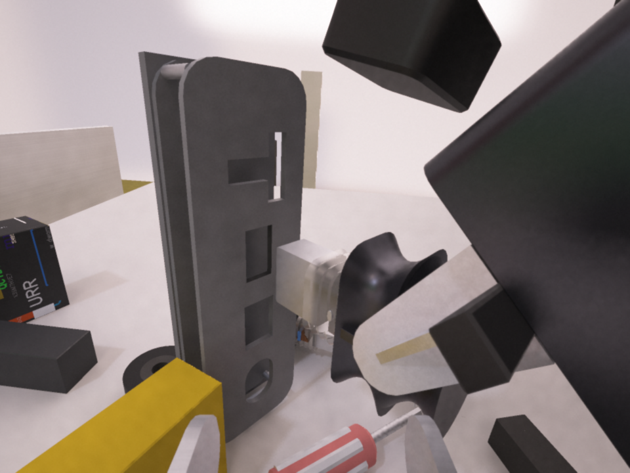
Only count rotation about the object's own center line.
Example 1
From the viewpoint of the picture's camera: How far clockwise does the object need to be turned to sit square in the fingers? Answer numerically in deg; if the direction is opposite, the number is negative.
11
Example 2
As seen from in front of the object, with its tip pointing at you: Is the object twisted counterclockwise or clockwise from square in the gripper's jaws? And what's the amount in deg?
11 degrees clockwise
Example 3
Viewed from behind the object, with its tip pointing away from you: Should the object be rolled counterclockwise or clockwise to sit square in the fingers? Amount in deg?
11 degrees clockwise
